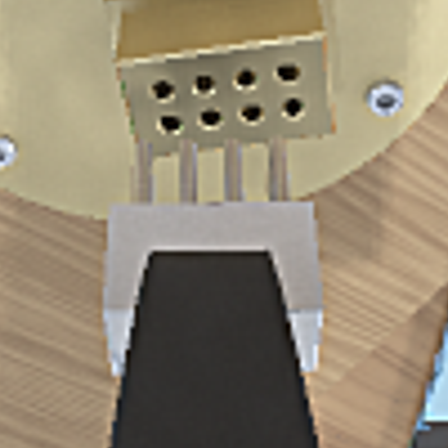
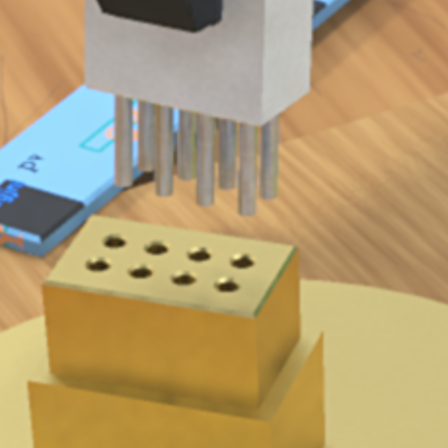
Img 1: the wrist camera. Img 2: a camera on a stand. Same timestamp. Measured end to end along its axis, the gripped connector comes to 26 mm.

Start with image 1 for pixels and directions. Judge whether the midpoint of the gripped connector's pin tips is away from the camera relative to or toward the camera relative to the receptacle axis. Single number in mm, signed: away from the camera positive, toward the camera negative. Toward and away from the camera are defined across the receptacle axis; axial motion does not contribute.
2.3
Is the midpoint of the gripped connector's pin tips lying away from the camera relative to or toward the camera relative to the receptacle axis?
Away
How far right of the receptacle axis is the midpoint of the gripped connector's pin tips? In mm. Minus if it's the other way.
-2.4
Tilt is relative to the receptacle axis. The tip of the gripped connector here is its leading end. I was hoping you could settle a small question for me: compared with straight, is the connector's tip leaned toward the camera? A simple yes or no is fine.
Yes
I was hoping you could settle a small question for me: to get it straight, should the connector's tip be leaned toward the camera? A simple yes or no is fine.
No
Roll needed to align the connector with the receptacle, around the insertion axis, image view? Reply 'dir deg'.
ccw 8
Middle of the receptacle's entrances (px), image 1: (228, 100)
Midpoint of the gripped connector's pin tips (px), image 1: (209, 159)
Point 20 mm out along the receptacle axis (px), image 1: (232, 207)
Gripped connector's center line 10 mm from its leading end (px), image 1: (211, 225)
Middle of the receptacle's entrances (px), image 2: (170, 262)
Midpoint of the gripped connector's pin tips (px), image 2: (195, 189)
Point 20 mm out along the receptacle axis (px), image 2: (160, 103)
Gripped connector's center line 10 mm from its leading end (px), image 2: (196, 103)
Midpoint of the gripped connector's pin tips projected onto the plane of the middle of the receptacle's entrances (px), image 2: (199, 257)
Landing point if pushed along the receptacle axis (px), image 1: (209, 116)
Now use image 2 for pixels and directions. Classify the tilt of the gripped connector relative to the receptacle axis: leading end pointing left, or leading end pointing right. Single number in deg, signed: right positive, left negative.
-4
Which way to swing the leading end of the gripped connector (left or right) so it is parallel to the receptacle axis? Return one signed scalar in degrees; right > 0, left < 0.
4
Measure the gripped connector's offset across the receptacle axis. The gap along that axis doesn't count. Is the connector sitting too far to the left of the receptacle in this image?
No
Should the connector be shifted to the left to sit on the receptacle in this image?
Yes
